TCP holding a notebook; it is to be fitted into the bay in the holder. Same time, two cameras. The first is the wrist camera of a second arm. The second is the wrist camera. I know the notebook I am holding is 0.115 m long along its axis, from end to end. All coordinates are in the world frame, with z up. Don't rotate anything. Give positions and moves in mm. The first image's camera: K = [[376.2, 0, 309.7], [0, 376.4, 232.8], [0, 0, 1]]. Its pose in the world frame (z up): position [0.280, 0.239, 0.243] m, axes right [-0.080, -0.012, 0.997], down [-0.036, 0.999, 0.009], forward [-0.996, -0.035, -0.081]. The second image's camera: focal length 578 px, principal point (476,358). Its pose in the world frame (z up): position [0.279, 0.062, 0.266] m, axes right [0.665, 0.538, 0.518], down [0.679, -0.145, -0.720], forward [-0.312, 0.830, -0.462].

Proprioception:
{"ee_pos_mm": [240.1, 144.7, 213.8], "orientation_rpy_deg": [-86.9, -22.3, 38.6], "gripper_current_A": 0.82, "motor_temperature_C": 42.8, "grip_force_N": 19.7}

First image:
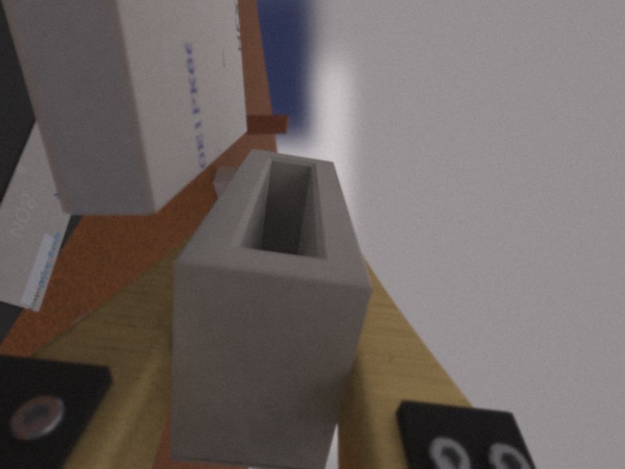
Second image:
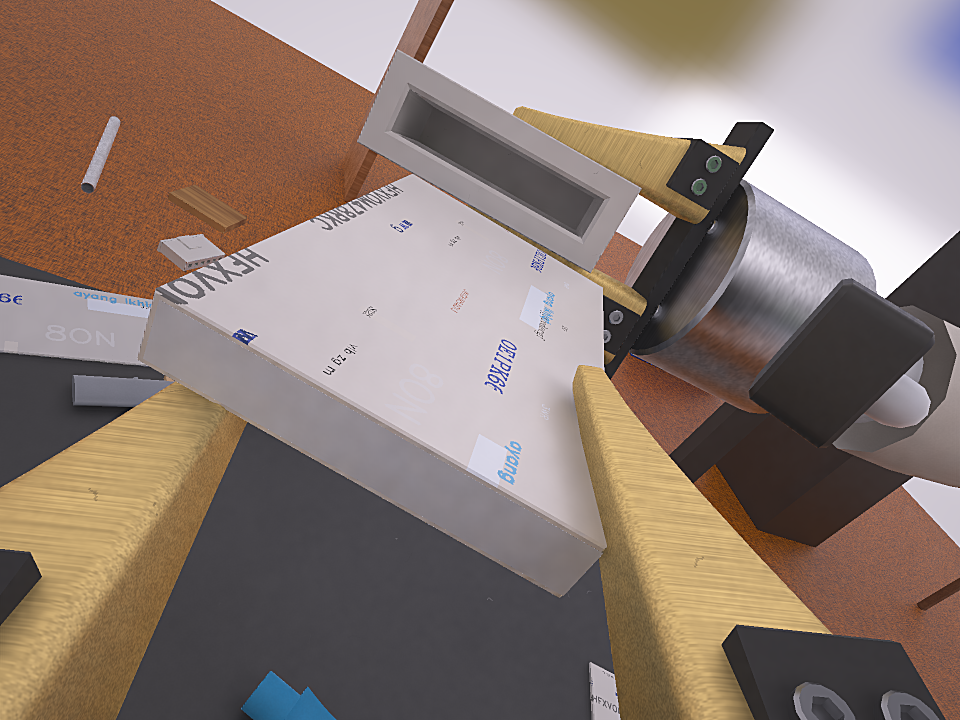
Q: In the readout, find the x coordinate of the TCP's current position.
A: 240.1 mm
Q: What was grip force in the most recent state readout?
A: 19.7 N
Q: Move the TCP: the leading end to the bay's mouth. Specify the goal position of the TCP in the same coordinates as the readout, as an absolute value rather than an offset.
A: [221.6, 148.8, 231.9]
